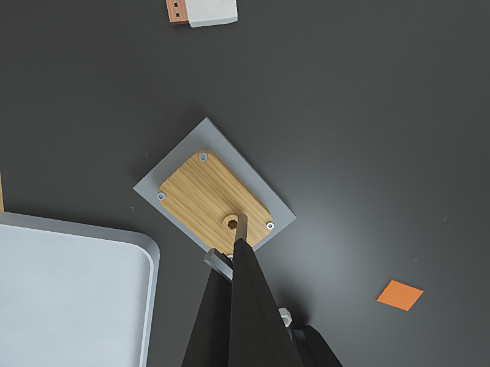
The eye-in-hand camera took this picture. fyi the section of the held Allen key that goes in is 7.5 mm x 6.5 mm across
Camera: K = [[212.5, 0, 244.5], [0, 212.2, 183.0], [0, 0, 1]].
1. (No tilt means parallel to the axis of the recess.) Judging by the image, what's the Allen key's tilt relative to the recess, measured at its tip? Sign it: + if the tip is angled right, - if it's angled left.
6°
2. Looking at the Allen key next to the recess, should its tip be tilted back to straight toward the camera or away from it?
Its tip should be tilted back away from the camera.
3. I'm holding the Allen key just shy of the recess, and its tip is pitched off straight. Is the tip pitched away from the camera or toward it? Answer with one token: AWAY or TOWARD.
TOWARD
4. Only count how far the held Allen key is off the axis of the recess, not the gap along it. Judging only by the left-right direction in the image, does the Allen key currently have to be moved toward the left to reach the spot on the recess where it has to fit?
Yes
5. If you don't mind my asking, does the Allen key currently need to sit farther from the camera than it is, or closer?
farther
